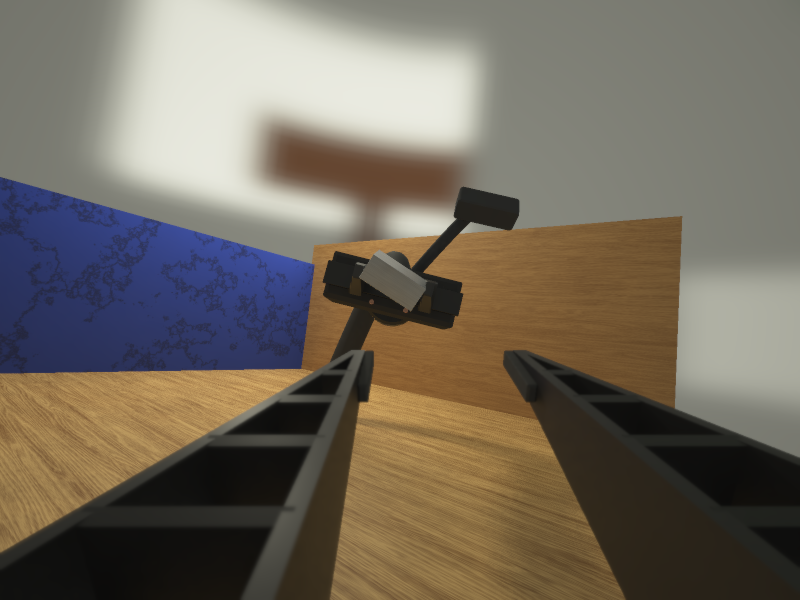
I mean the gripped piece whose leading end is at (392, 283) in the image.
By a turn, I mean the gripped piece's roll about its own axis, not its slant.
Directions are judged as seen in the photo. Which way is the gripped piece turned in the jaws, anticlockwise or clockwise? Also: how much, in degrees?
Clockwise, 20 deg

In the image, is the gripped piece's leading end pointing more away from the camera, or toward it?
Toward
